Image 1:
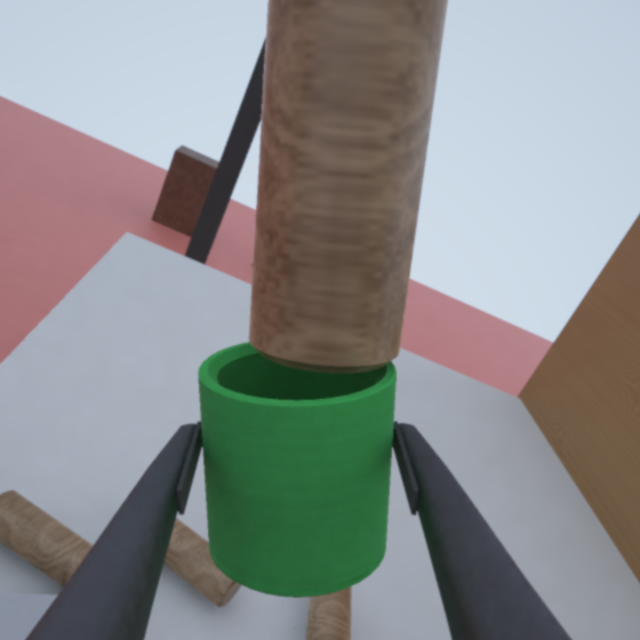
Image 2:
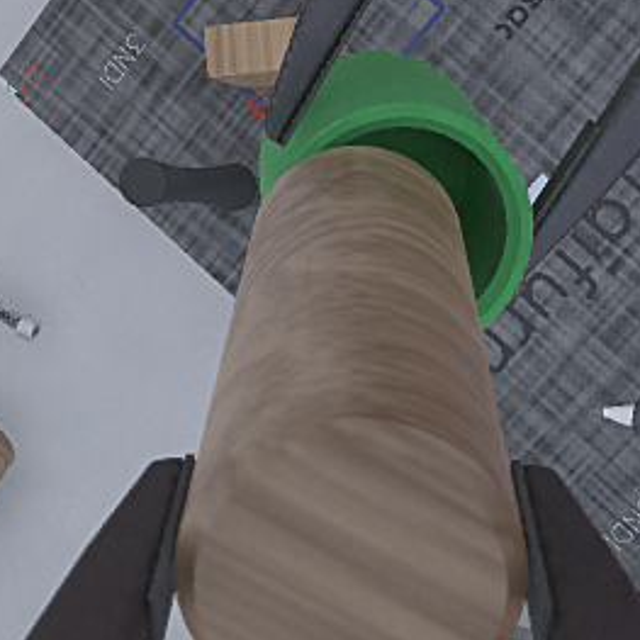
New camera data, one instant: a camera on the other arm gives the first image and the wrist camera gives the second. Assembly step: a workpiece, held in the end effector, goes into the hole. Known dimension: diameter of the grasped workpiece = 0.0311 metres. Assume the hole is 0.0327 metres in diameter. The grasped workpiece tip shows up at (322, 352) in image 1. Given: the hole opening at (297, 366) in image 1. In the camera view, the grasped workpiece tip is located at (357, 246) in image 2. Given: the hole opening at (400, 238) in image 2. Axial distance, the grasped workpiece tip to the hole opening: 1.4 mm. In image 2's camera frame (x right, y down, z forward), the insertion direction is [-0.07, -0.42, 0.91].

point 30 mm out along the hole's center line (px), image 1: (296, 213)
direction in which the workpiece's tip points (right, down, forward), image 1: [-0.07, 0.93, 0.35]
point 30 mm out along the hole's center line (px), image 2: (427, 306)
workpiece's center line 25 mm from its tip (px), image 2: (355, 303)
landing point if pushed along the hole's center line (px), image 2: (356, 243)
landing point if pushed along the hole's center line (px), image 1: (322, 359)
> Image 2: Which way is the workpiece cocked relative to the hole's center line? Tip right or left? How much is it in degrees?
5° right
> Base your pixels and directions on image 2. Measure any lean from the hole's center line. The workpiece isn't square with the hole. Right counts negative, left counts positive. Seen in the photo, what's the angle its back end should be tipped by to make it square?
-5°
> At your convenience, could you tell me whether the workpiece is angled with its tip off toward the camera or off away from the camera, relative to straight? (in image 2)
Away
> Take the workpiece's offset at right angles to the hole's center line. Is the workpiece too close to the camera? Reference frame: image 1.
No.
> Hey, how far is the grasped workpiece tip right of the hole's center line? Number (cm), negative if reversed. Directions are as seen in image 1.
0.53
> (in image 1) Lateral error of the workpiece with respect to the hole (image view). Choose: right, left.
Right
